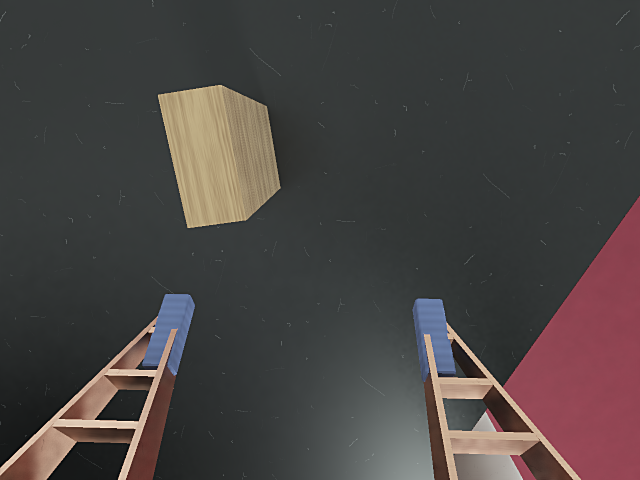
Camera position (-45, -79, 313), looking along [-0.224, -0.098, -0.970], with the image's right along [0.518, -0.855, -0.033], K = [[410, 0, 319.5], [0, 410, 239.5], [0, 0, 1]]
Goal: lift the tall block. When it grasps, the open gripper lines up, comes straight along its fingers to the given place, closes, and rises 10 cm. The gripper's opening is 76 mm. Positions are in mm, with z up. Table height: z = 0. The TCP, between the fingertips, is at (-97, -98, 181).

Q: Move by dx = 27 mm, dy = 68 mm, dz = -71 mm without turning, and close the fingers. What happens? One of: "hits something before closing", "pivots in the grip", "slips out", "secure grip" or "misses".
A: secure grip
